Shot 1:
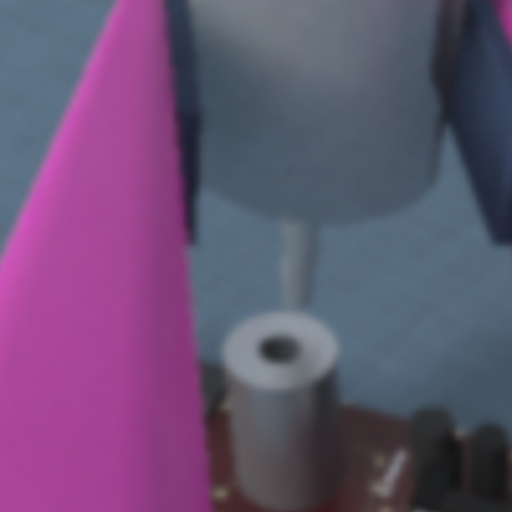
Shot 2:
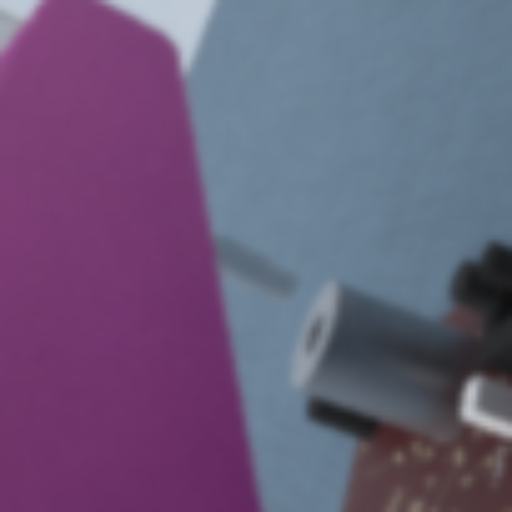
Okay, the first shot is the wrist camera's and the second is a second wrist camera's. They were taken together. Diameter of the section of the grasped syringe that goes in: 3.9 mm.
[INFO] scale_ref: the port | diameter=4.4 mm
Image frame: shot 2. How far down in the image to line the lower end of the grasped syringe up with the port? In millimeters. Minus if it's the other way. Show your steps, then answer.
Tip at (290, 289), port at (314, 334)
Gap along the axis ≈ 3.8 mm
Pushed straight in, it lands at (324, 302)
Its miss has a component of 33.5 px up in the image
Scale that way ≈ 9.98 px/mm
Offset = 33.5 / 9.98 = 3.4 mm
Answer: 3.4
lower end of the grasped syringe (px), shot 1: (296, 300)
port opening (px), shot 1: (279, 349)
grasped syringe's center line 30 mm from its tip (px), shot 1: (319, 42)
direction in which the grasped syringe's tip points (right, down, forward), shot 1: [0.00, 0.86, 0.51]
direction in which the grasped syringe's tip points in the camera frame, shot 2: [0.85, 0.46, 0.25]
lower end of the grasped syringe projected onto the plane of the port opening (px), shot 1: (298, 330)
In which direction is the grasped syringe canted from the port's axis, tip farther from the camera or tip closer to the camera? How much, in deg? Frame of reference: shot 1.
farther, 1°
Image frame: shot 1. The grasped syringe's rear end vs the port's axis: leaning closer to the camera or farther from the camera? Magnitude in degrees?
closer, 1°
